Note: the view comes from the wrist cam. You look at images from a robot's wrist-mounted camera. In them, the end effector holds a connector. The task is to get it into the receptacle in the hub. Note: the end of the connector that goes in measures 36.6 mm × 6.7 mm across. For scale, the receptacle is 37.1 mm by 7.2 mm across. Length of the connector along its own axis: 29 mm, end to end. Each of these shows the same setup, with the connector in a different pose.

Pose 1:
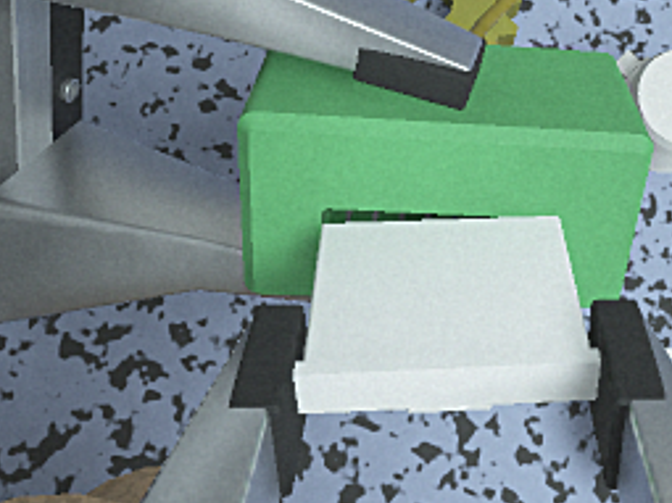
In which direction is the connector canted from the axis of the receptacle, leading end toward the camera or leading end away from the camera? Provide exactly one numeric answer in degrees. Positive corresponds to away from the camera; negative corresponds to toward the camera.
-3.0

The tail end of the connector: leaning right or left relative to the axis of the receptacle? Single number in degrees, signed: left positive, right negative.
-1.3

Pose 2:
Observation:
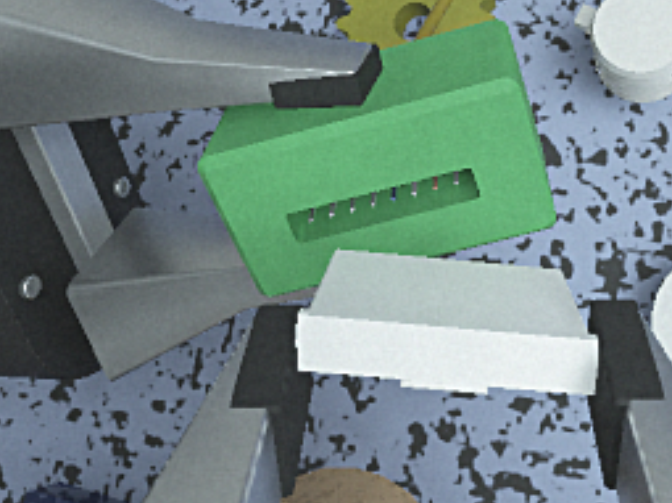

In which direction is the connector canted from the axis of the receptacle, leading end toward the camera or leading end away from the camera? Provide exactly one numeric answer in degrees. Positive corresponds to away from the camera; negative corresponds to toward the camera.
20.4

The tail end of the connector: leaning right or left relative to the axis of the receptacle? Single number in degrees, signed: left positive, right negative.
1.3

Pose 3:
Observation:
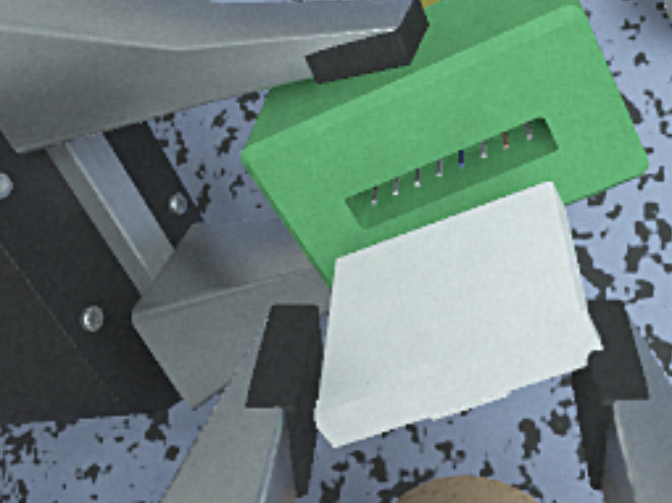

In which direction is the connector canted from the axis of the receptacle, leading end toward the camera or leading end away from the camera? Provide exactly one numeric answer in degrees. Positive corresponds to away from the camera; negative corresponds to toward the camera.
-5.6

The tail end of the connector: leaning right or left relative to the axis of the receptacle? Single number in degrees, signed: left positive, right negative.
-1.5

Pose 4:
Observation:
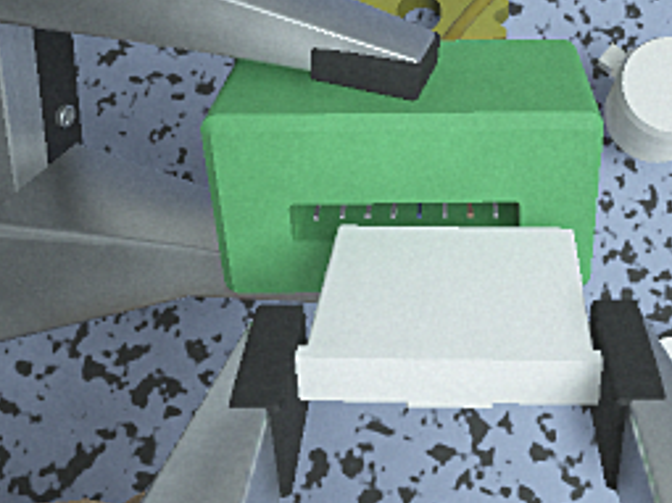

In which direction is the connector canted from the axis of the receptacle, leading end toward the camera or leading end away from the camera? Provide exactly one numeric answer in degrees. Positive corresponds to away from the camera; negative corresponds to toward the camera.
0.7

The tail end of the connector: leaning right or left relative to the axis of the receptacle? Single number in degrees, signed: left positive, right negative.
2.6

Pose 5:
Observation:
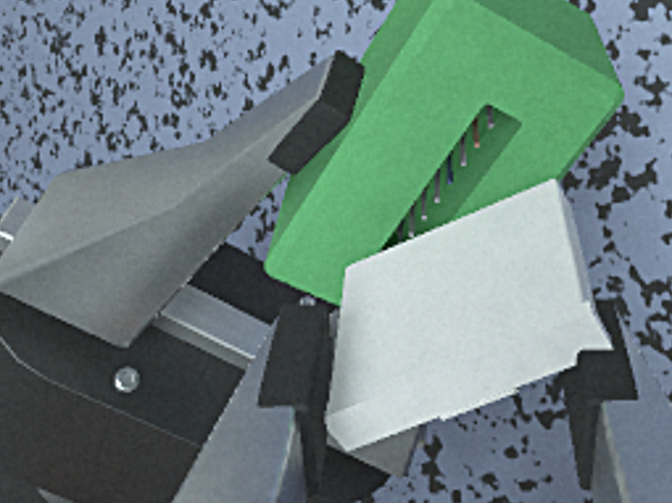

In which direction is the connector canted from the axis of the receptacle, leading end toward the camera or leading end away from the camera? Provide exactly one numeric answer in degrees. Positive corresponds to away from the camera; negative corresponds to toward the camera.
-1.5

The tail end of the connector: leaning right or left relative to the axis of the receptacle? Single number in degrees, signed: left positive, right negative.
-0.4
